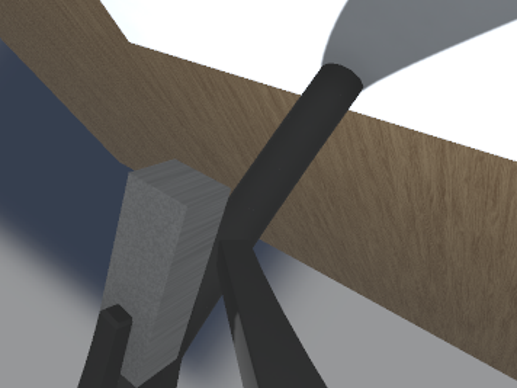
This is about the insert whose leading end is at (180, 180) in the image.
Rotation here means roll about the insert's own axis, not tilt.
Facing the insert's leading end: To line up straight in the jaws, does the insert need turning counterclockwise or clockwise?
Clockwise
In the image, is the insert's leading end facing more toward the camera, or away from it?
Toward
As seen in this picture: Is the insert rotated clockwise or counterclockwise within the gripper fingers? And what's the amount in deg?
8 degrees counterclockwise
